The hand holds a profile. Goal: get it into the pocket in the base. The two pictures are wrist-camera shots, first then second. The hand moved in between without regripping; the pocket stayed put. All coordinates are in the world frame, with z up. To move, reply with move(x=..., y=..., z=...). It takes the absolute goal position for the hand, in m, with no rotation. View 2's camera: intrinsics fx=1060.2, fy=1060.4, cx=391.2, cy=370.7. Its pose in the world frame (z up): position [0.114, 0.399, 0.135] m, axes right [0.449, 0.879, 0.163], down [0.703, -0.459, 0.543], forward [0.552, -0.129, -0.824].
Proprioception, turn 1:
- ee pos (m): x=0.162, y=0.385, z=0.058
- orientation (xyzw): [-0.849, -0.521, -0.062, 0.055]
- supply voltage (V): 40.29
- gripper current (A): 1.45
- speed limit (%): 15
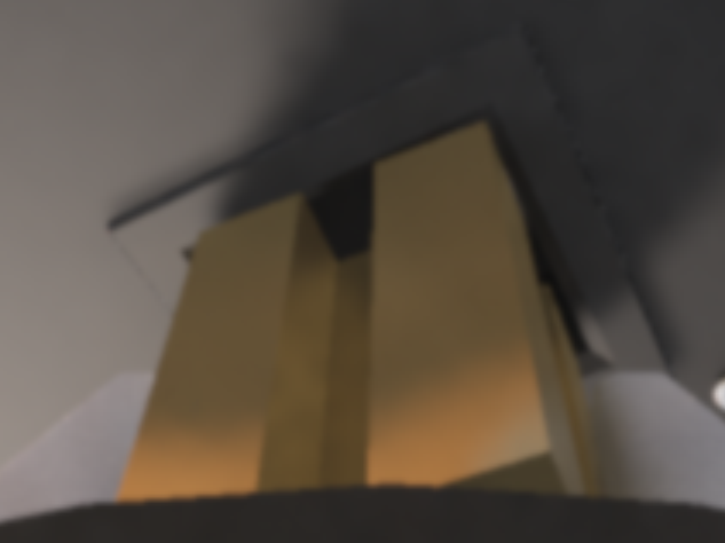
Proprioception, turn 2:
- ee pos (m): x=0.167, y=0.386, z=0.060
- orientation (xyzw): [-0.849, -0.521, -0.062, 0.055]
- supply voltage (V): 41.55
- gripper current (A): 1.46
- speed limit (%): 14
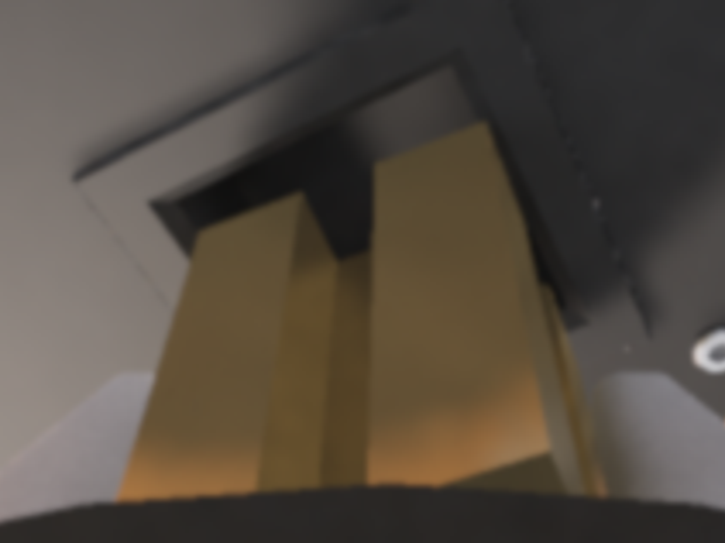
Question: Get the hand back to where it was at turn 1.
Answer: move(x=0.162, y=0.385, z=0.058)

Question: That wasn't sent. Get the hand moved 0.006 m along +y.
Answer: move(x=0.167, y=0.392, z=0.060)
